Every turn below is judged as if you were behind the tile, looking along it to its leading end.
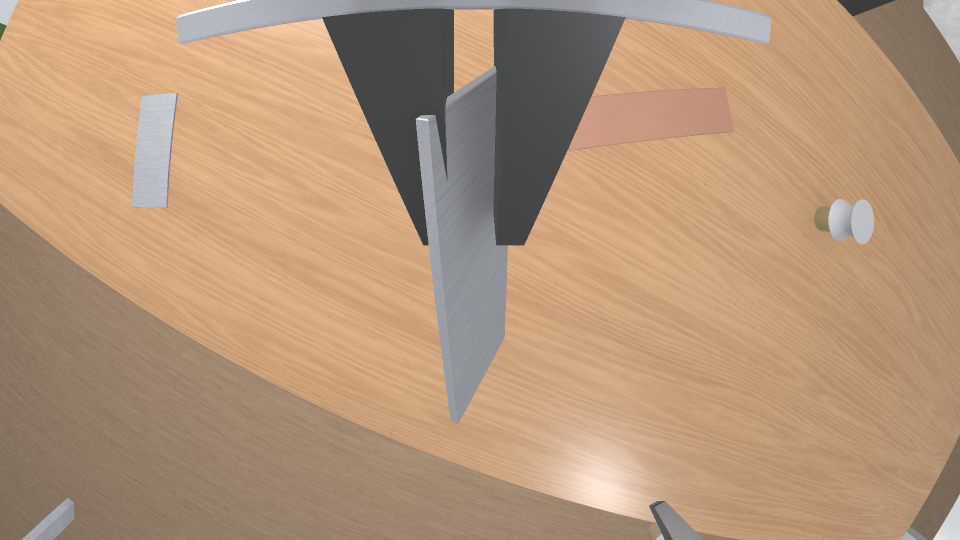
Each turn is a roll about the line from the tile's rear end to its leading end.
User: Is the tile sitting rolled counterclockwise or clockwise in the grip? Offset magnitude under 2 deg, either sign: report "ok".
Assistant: Clockwise
